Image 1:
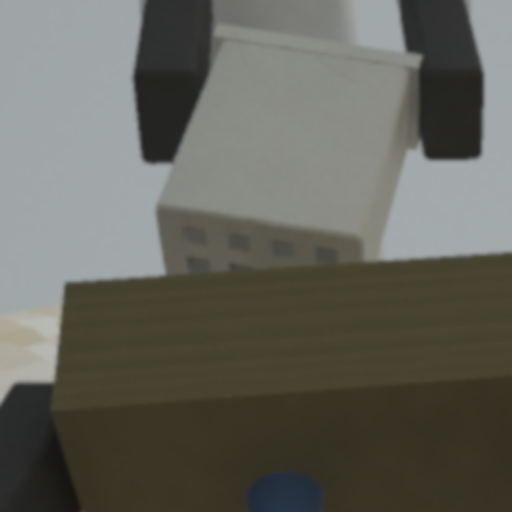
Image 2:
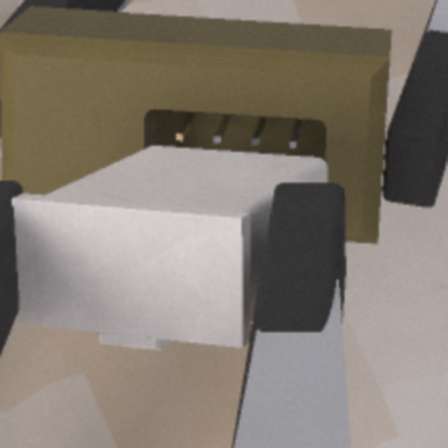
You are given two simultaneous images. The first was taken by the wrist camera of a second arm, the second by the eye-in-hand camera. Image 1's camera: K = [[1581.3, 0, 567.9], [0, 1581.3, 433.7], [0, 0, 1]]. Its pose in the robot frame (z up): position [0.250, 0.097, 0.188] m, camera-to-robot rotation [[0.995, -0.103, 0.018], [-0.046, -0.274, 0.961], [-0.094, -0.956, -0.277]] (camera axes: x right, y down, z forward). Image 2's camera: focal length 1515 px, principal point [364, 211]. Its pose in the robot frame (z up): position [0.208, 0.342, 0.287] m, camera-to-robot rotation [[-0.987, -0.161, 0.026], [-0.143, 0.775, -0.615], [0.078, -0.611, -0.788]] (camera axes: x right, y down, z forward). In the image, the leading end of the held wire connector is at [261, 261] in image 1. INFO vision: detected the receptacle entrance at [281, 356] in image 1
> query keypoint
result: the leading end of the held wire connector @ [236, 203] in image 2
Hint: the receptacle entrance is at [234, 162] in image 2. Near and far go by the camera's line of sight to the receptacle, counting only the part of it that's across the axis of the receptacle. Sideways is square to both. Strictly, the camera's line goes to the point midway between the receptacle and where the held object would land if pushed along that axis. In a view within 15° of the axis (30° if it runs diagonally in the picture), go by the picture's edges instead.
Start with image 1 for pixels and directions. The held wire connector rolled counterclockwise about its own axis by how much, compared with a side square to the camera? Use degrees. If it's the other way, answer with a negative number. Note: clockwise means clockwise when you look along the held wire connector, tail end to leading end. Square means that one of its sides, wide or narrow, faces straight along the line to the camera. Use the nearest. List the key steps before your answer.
Across its leading end, its midline runs from [159, 245] to [363, 277]
Square to the camera, that would run from [160, 226] to [359, 295]
So it's rolled about 16° clockwise
=> -16

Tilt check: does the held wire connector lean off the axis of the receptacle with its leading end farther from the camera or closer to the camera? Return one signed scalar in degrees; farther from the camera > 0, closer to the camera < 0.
5

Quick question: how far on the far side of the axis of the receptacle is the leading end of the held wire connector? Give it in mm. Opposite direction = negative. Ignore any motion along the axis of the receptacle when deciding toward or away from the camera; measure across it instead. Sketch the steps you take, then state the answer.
Image 1: leading end at [261, 261], receptacle at [281, 356]
Image 2: leading end at [236, 203], receptacle at [234, 162]
Let g be the gap along the axis, d the offset away from image 1's camera, and s the offset to the right in image 1
s ≈ -1.7 mm
In image 1 it looks 9.2 mm out along the axis: 0.71 g - 0.7 d - 0.01 s = 9.2
In image 2 it looks 3.8 mm out along the axis: 0.31 g + 0.87 d + 0.38 s = 3.8
Solving: g = 13.3 mm, d = 0.4 mm
=> 0.4

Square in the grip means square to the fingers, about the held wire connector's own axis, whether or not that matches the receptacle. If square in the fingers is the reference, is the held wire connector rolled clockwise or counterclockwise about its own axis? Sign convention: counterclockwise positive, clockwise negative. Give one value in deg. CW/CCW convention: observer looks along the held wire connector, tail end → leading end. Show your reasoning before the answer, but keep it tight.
Across its leading end, its midline runs from [159, 245] to [363, 277]
Square in the fingers, that would run from [159, 244] to [363, 277]
So it's rolled about 1° clockwise
=> -1

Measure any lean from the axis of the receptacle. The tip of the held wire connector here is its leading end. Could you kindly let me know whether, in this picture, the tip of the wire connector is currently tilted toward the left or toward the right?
The tip is tilted toward the left.

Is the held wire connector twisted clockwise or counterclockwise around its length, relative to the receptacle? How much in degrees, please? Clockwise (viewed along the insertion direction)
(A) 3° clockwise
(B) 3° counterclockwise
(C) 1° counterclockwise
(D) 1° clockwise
B
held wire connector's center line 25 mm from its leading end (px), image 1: [318, 90]
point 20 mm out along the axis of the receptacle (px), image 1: [278, 212]
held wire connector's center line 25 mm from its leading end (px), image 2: [132, 268]
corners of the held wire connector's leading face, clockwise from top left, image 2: [145, 144], [328, 158], [328, 263], [148, 246]
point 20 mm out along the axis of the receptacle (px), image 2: [211, 222]
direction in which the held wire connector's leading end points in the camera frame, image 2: [0.28, -0.23, 0.93]
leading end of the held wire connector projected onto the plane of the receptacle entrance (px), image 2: [249, 165]
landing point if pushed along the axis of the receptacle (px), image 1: [262, 359]
